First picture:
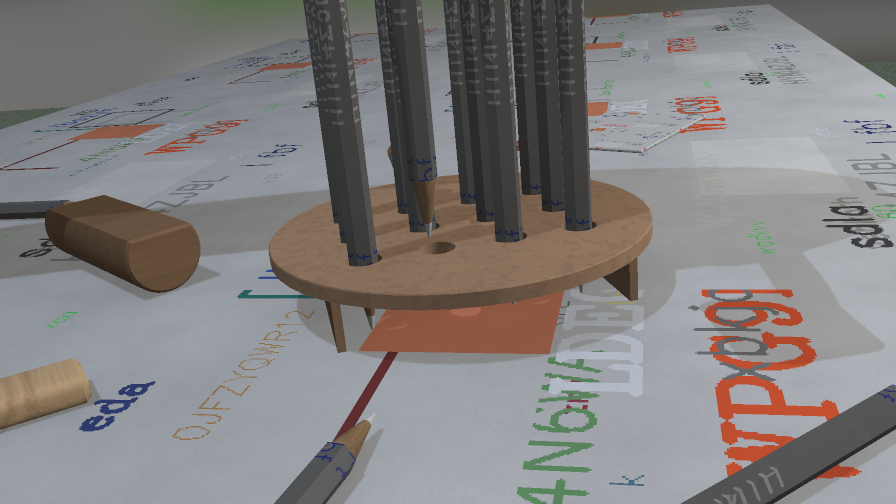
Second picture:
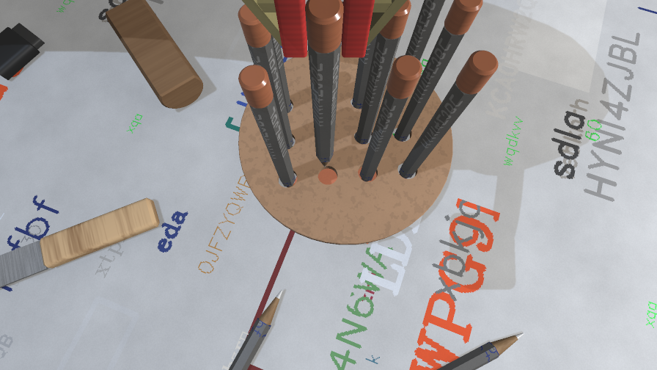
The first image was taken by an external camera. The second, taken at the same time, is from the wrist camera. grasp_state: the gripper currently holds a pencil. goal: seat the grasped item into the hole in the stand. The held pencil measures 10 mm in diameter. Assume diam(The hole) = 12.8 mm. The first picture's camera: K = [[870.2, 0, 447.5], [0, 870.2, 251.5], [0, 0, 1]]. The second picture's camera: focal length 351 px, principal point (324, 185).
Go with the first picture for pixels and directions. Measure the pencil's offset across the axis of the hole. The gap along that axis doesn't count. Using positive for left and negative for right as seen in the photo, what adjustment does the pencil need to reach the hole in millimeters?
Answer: -2 mm

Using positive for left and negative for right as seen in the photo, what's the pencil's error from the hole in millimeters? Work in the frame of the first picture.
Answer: +2 mm

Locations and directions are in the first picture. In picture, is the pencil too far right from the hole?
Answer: No

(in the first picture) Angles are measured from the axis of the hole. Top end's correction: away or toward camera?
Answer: away

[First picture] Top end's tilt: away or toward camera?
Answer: toward

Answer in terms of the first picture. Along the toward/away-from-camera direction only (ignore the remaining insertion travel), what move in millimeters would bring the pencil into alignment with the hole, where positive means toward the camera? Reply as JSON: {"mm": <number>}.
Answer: {"mm": 5}
